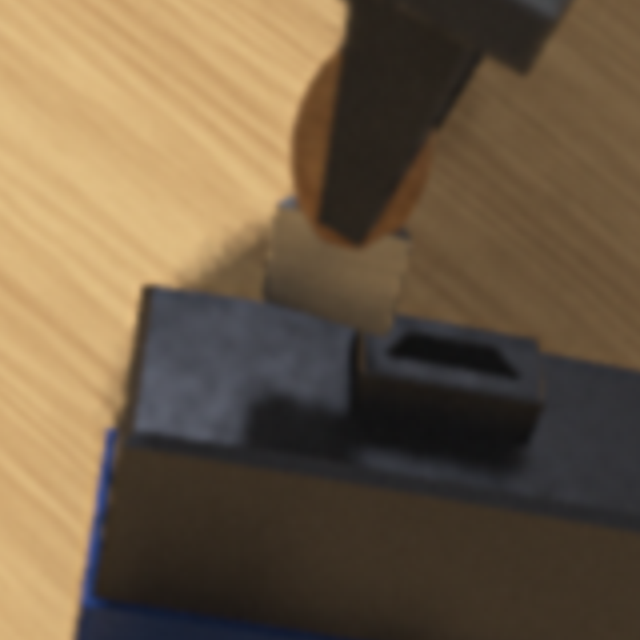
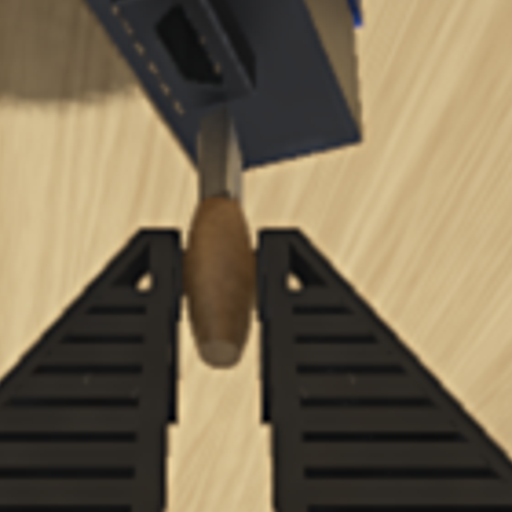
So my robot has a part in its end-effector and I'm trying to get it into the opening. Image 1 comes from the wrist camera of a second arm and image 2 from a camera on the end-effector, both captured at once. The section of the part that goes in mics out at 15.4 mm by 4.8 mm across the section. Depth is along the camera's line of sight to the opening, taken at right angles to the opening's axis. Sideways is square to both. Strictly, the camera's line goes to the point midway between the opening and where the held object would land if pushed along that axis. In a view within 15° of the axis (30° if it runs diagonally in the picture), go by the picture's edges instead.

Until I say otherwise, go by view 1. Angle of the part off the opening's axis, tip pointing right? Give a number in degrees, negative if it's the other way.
2

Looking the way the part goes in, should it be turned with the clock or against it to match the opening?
Against it
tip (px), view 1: (328, 308)
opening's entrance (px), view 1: (452, 352)
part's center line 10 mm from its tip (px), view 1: (342, 240)
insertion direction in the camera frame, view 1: [-0.06, 0.64, 0.76]
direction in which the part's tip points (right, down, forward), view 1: [-0.02, 0.65, 0.76]
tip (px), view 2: (219, 139)
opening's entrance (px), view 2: (186, 53)
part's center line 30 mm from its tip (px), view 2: (220, 324)
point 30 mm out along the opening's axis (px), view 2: (178, 241)
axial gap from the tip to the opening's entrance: 2.2 mm
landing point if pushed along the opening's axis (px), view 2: (220, 127)
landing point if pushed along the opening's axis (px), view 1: (325, 322)
